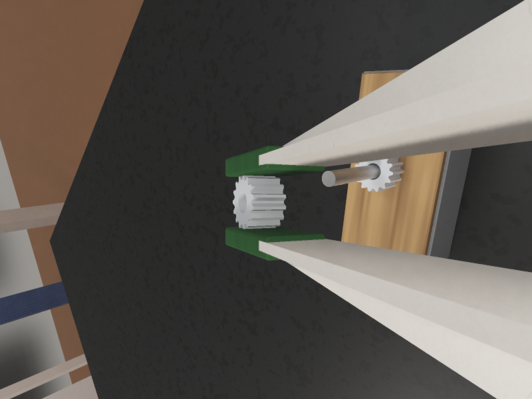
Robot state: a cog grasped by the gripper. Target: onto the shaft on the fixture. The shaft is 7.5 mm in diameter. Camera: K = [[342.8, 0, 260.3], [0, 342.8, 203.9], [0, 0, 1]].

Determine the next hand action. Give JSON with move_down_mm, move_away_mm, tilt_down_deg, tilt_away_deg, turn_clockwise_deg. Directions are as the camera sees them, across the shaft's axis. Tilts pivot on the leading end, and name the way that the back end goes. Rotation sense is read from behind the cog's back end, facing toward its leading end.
{"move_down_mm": -5.6, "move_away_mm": -11.3, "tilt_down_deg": 10, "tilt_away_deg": -19, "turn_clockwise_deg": 0}
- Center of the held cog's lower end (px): (273, 202)
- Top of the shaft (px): (328, 178)
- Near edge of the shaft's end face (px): (335, 177)
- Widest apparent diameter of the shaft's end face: 16 px
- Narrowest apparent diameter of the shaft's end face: 14 px
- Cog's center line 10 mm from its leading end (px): (252, 202)
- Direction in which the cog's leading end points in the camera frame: [0.91, -0.01, 0.42]
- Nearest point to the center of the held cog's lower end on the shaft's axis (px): (290, 185)
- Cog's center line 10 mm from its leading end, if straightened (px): (257, 205)
